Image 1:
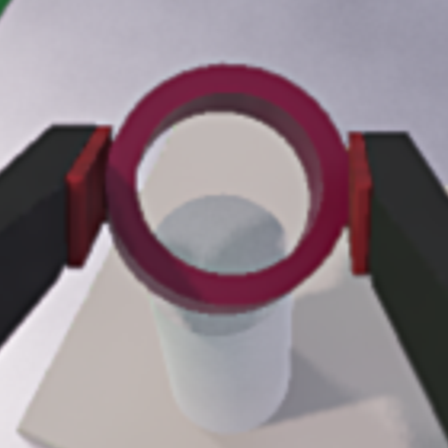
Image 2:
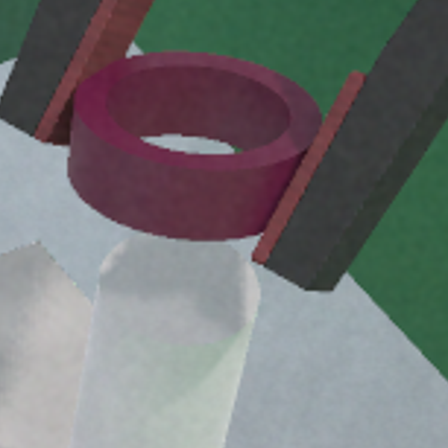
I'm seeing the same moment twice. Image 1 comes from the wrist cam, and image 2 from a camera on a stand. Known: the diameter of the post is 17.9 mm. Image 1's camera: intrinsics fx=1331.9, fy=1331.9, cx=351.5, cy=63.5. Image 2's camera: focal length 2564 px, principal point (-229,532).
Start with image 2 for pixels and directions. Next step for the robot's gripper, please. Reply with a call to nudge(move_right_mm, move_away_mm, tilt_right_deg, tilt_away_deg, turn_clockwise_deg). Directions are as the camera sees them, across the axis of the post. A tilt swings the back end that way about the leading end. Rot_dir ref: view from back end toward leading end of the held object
nudge(1.4, 0.9, 3, -14, 0)
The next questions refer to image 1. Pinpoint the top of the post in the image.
(219,263)
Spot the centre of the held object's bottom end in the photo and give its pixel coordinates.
(222,197)
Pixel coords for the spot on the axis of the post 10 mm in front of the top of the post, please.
(215,232)
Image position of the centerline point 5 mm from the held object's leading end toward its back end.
(227,188)
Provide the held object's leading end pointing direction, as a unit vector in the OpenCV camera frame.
[-0.20, 0.29, 0.94]
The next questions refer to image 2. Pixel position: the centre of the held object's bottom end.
(187,180)
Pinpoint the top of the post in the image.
(179,285)
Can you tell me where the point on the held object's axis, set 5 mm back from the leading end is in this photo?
(193,138)
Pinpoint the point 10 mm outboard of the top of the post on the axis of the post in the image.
(192,222)
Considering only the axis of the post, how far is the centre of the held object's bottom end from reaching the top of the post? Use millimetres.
17 mm
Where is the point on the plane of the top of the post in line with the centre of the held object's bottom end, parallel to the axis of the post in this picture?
(165,289)
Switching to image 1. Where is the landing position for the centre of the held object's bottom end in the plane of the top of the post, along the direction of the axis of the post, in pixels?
(226,252)
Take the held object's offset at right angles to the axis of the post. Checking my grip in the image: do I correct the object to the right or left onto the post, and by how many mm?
Left, 1 mm
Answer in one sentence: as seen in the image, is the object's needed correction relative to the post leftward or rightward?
Its needed correction is leftward.
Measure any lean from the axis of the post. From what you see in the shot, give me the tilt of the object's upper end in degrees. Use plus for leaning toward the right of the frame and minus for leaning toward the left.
7°
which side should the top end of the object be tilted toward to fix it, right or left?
left
